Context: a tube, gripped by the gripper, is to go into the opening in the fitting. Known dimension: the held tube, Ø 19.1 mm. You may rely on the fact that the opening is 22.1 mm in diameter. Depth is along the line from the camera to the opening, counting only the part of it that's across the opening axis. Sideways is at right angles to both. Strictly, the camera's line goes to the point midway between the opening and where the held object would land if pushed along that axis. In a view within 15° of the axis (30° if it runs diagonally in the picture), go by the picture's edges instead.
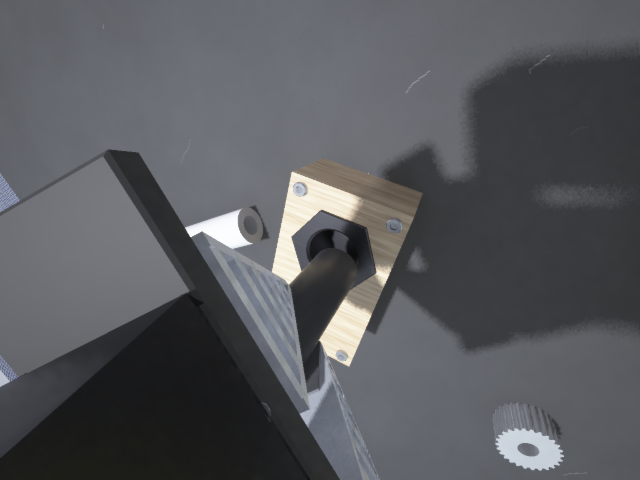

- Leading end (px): (335, 268)
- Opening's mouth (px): (331, 254)
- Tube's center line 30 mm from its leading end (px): (302, 311)
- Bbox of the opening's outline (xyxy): [308, 231, 356, 277]
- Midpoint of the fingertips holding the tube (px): (295, 320)
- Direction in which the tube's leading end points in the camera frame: [0.41, -0.40, 0.82]
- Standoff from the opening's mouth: 0.6 cm
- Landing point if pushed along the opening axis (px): (340, 262)
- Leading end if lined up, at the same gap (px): (326, 261)
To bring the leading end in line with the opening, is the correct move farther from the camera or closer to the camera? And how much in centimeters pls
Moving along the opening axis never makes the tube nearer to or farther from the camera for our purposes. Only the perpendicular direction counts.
0.0 cm
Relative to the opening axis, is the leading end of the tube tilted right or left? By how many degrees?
Right, 1 degree
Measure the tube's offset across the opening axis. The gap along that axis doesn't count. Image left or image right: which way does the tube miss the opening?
Image right
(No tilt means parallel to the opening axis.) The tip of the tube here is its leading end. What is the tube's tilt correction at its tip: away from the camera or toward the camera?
The tip needs 2° away from the camera.
